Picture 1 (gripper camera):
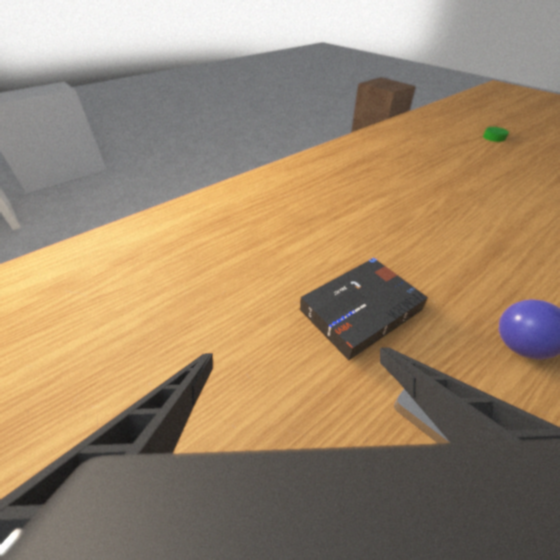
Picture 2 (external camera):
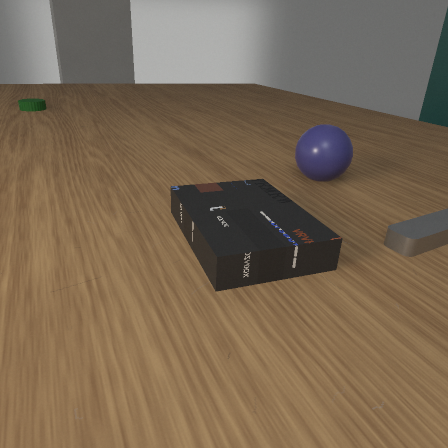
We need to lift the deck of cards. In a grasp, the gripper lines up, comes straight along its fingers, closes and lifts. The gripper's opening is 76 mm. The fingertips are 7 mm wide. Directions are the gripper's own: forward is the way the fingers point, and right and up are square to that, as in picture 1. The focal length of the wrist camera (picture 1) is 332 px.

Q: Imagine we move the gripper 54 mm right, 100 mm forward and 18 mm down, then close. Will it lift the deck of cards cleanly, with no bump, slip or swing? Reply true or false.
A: false

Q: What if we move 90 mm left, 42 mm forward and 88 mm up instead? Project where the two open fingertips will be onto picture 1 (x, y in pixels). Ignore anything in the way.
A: (57, 186) and (195, 183)

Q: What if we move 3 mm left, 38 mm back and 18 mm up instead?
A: (182, 346) and (406, 339)
